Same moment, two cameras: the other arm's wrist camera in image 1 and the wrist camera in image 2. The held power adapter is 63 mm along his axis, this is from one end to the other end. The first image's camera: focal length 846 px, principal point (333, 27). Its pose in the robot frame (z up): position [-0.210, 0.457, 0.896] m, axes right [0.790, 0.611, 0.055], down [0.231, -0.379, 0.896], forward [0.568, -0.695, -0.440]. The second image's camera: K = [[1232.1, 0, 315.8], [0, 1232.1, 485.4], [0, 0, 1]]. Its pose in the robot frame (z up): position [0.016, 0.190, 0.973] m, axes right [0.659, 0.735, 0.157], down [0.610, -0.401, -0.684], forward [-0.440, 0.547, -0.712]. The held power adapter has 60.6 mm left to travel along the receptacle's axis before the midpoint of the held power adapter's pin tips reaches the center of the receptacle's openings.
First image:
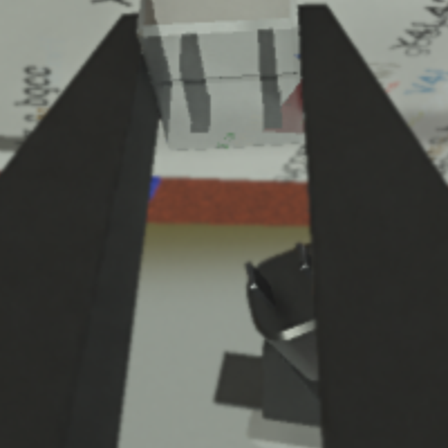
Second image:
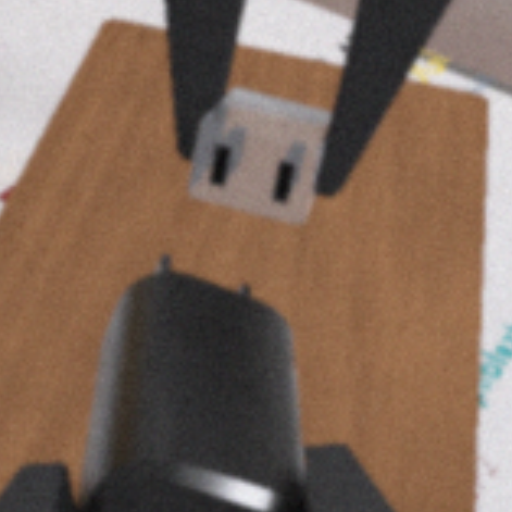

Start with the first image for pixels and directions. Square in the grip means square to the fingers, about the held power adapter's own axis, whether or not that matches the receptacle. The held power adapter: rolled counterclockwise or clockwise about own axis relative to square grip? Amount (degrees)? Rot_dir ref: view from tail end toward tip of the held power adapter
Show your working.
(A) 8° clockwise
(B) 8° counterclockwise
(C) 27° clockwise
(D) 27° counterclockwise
Across its tip, its midline runs from (246, 275) to (303, 253)
Square in the fingers, that would run from (246, 261) to (304, 267)
So it's rolled about 27° clockwise
So: C
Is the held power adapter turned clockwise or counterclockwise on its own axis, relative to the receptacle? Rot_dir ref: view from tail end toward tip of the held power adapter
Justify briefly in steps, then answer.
Across its tip, its midline runs from (246, 275) to (303, 253)
Matched to the receptacle, that would run from (245, 269) to (304, 259)
So it's rolled about 13° clockwise
So: clockwise
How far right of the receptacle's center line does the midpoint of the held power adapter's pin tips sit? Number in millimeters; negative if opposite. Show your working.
Tip at (275, 264), receptacle at (236, 111)
Gap along the axis ≈ 60.6 mm
Pushed straight in, it lands at (256, 111)
Its miss has a component of 20.2 px right
Scale that way ≈ 5.63 px/mm
Offset = 20.2 / 5.63 = 3.6 mm
So: 3.6
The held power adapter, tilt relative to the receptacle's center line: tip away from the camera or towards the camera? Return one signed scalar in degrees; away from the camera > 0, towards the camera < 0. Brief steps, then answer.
Tip at (275, 264)
30 mm back along its center line: (306, 303)
If it were straight, that would be at (281, 316)
The difference has a component of 7.4 px away from the camera
At about 3.74 px/mm, that's 7.4 / 3.74 = 2.0 mm
Its tail end leans asin(2.0 / 30) = 4° that way, so its tip points towards the camera
So: -4
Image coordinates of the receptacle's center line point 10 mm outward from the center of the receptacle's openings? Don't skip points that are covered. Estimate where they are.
(241, 142)
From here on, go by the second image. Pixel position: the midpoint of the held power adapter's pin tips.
(199, 285)
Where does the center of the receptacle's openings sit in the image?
(251, 174)
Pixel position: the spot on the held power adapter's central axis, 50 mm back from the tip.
(192, 485)
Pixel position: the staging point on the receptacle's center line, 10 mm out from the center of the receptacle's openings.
(241, 188)
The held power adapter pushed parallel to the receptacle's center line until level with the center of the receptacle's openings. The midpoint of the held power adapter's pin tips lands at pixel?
(270, 177)
